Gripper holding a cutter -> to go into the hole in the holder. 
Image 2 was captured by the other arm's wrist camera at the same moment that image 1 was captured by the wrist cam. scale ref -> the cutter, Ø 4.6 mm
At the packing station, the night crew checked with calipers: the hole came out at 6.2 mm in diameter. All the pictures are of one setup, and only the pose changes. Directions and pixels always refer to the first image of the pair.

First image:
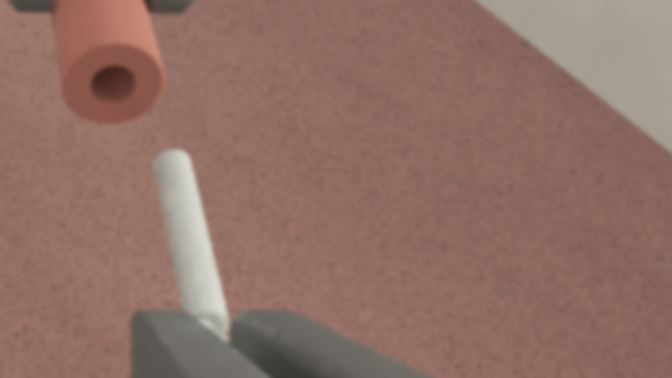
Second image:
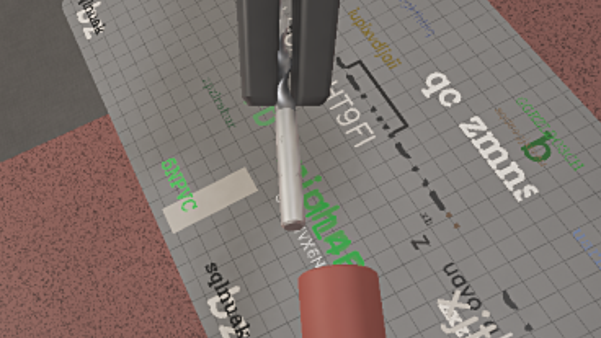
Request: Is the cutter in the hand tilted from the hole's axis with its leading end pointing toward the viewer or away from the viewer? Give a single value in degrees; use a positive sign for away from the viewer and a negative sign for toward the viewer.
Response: -3
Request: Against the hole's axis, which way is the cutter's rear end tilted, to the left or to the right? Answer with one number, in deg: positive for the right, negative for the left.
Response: -2
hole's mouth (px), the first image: x=113, y=84
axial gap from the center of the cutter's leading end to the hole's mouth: 10.8 mm

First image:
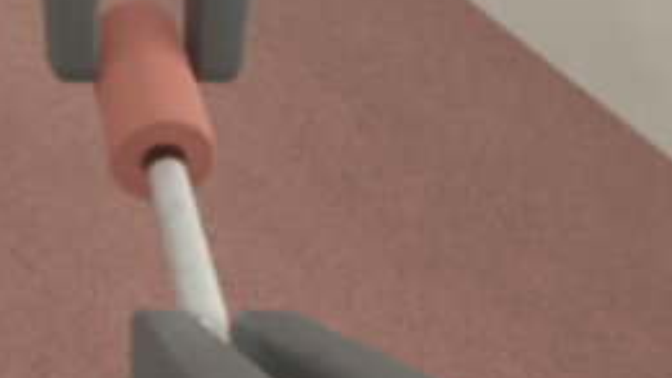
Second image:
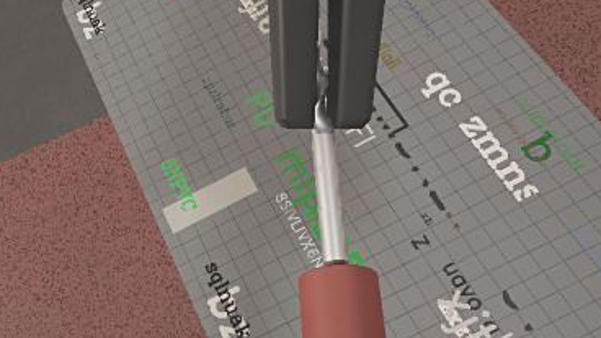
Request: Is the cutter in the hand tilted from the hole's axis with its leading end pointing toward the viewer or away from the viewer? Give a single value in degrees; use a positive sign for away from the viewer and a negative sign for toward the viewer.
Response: 0
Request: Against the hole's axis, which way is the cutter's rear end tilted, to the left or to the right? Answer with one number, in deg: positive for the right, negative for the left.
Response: 0
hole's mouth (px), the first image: x=163, y=162
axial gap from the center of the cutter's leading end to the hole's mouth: 1.8 mm

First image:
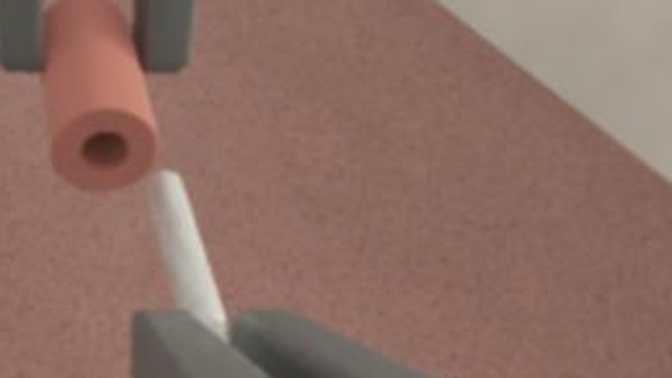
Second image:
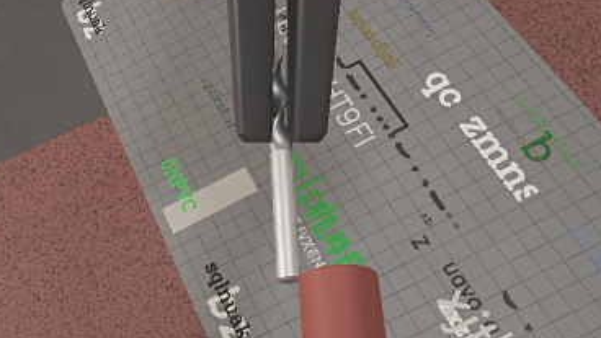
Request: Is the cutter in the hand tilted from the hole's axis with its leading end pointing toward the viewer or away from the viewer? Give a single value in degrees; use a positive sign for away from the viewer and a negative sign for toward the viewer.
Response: 3
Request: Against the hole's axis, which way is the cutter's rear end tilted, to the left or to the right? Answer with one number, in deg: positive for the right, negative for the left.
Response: 1
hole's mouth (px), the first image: x=105, y=151
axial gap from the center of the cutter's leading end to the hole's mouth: 0.4 mm
